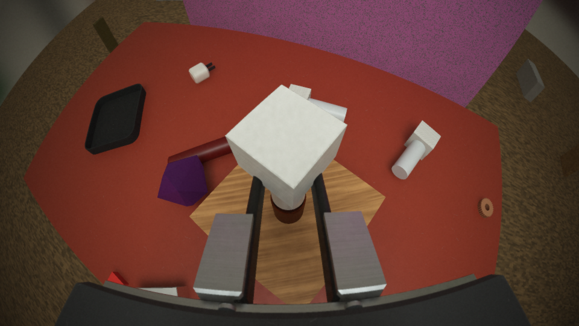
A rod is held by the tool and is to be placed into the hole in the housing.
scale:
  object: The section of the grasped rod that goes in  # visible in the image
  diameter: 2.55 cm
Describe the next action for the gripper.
It's lined up and straight, so guide it straight in.

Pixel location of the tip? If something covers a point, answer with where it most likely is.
(288, 193)

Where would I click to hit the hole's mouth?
(288, 196)

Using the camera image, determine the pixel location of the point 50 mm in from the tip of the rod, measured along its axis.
(287, 166)

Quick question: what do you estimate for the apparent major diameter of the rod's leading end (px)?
33 px

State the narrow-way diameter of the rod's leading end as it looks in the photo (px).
32 px

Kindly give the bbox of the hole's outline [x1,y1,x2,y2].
[272, 181, 304, 212]

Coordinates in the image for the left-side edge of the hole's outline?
(272, 197)

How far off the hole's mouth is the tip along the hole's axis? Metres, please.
Can't tell exactly at this size: about 0.000 to 0.014 m. A closer look would settle it.

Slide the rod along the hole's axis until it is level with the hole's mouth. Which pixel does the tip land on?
(288, 196)
